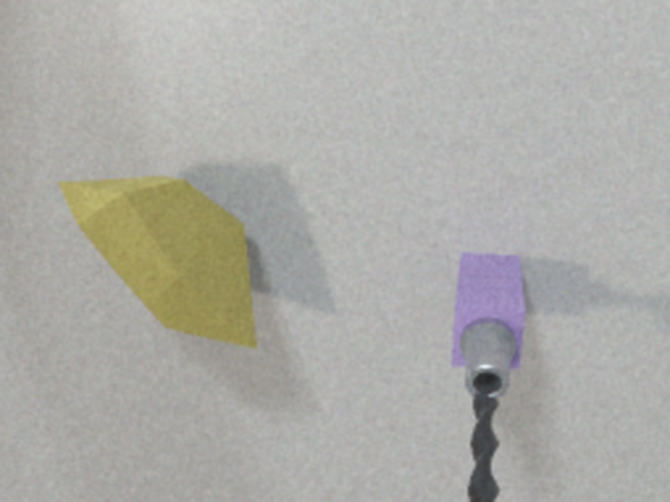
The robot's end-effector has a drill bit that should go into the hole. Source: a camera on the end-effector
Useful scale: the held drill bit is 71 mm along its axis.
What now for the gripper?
It's lined up and straight, so slide it straight in.

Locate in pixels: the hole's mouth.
(487, 384)

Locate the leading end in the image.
(486, 398)

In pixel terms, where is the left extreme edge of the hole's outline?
(473, 384)

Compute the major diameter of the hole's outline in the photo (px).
29 px

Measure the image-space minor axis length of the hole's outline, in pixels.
22 px

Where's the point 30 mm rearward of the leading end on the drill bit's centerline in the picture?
(484, 481)

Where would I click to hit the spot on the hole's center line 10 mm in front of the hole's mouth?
(487, 407)

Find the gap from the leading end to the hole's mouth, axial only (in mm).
6 mm

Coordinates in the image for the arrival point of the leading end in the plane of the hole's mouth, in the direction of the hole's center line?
(486, 384)

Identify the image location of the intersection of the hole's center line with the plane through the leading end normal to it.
(487, 397)
